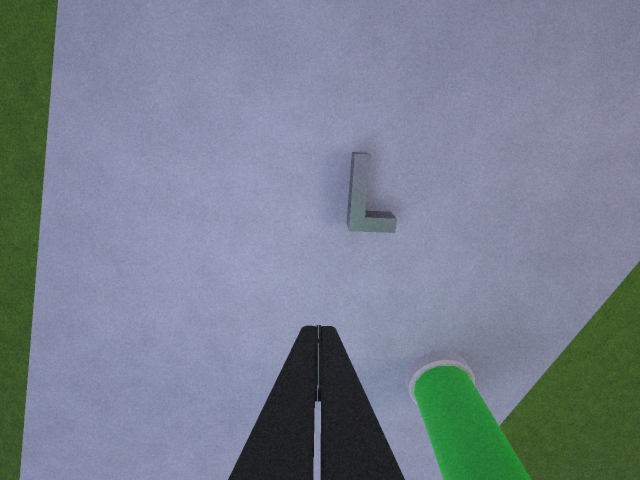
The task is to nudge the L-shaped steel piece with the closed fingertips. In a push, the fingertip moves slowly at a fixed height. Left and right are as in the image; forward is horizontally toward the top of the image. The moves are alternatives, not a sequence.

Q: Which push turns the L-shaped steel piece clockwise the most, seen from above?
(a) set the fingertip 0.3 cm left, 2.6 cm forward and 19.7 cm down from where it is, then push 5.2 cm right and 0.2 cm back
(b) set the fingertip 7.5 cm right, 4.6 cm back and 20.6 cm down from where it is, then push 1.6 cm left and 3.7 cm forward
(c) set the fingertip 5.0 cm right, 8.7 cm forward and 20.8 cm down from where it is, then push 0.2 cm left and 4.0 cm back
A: (a)

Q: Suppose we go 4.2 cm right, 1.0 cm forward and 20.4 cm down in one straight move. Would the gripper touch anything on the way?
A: Yes

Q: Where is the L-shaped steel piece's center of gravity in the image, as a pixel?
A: (363, 200)

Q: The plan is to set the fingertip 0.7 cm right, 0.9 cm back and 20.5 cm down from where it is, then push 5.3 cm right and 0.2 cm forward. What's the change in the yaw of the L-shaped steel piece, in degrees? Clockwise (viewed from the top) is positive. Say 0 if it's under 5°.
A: -42

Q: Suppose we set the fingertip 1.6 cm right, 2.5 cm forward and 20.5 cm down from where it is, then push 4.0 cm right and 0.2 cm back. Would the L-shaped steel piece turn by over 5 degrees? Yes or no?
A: Yes

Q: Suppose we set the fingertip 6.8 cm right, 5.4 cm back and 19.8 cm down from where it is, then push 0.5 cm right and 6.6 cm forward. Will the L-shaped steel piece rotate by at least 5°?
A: Yes.

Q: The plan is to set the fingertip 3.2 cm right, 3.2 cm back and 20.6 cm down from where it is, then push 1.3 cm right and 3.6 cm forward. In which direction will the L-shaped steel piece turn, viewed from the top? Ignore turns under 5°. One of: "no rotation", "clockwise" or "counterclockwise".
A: no rotation

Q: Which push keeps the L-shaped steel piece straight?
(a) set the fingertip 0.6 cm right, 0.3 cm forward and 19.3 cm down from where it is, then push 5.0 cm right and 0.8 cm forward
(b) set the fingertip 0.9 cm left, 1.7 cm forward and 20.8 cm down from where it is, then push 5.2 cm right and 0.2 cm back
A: (b)

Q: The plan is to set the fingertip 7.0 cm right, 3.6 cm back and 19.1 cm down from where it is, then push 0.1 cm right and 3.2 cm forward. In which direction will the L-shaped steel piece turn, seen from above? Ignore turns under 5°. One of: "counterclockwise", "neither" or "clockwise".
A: counterclockwise

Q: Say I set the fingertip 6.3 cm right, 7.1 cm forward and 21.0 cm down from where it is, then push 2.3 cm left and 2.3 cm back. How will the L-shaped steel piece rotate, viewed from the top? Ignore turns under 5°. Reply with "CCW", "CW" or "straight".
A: CCW
